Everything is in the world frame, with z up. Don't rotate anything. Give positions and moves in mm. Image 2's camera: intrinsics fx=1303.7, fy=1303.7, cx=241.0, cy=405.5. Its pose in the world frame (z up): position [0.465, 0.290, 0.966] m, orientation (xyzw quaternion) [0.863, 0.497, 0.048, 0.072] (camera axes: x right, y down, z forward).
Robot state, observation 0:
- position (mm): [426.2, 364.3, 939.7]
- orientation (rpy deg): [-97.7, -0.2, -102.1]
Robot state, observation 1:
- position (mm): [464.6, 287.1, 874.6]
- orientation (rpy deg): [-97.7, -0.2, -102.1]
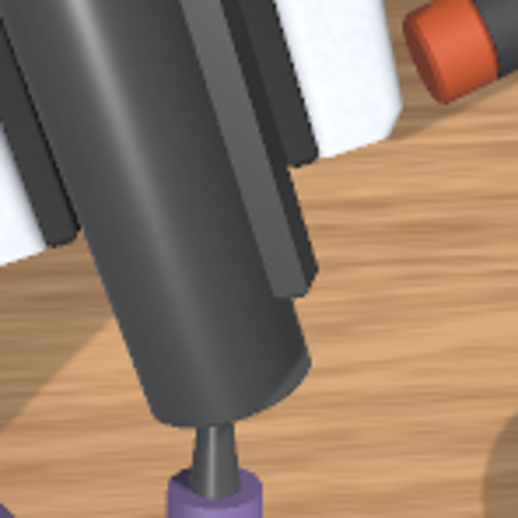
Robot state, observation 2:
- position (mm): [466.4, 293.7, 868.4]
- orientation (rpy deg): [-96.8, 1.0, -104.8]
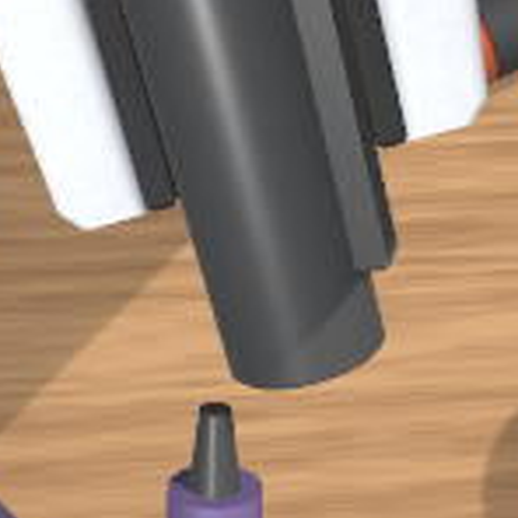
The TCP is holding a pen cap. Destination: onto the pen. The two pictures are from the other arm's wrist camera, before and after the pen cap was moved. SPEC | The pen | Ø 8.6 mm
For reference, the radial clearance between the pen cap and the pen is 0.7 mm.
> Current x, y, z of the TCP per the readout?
[466.4, 293.7, 868.4]
